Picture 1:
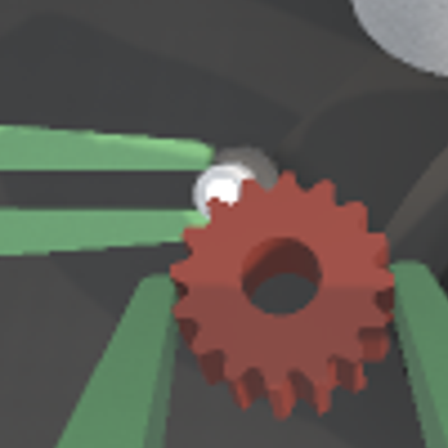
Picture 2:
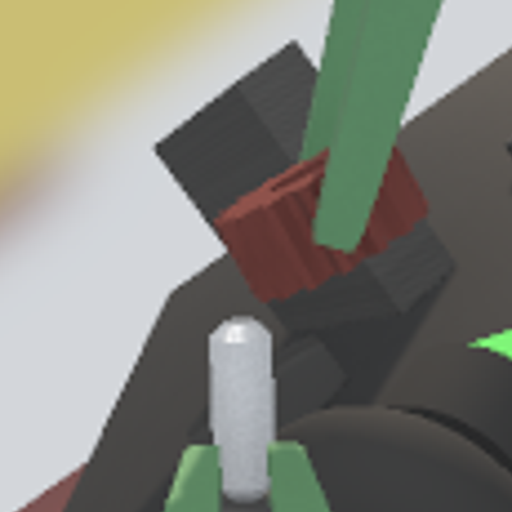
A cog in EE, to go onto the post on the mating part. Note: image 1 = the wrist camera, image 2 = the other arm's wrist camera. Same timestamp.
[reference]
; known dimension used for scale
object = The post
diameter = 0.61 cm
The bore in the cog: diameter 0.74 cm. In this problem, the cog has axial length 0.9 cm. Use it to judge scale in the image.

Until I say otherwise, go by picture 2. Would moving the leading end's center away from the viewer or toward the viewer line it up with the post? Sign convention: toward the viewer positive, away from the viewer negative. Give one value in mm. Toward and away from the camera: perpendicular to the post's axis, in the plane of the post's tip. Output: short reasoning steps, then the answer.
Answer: Leading end at (341, 251), post at (239, 321)
Gap along the axis ≈ 5.8 mm
Pushed straight on, it lands at (343, 306)
Its miss has a component of 12.2 px away from the viewer
Scale that way ≈ 1.7 px/mm
Offset = 12.2 / 1.7 = 7.2 mm
So: 7.2
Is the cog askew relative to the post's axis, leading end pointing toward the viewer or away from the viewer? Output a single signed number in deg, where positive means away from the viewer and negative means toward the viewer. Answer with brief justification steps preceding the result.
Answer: If it were straight, the cog would be seen about 83° from end-on
It's seen about 79° from end-on
Its tail end leans 83 - 79 = 4° toward the viewer, so its leading end points away from the viewer
So: 4
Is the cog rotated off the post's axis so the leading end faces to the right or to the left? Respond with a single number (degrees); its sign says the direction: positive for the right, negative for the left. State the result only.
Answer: 27
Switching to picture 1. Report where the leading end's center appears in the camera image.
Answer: (287, 310)
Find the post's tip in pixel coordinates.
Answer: (222, 194)
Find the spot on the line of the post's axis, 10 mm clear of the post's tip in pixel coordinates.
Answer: (215, 199)
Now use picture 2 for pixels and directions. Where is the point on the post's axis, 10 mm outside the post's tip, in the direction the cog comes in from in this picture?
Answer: (236, 220)
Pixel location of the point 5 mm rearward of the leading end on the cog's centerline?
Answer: (318, 209)
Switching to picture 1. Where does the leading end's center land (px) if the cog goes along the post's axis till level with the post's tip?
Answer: (287, 301)
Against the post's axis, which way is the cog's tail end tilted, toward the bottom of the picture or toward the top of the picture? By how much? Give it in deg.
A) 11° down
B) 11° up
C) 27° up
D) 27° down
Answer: C
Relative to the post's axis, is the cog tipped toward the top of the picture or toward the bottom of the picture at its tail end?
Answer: Up
